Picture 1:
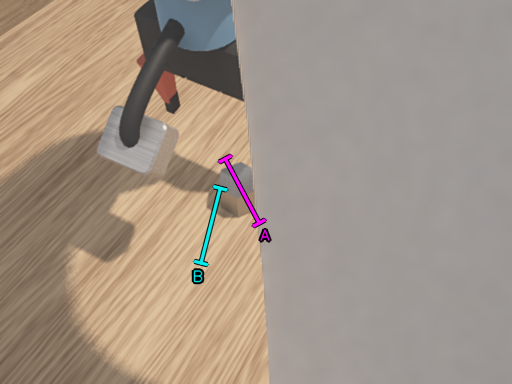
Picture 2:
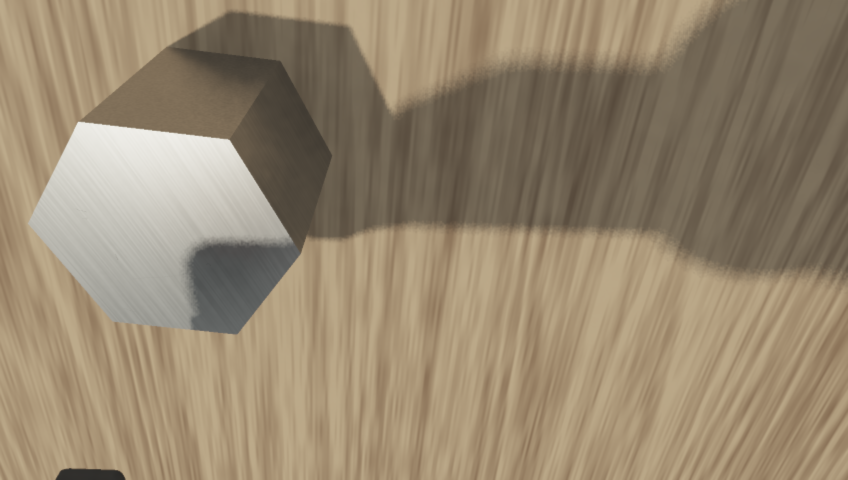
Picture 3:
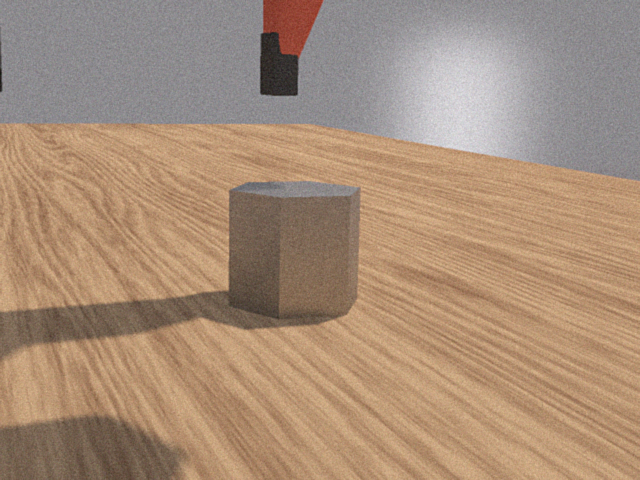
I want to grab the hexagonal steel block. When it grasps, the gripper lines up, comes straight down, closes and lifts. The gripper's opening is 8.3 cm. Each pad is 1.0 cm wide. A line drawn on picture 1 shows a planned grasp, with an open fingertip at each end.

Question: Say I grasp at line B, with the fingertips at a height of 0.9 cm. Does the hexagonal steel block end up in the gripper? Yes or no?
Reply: No
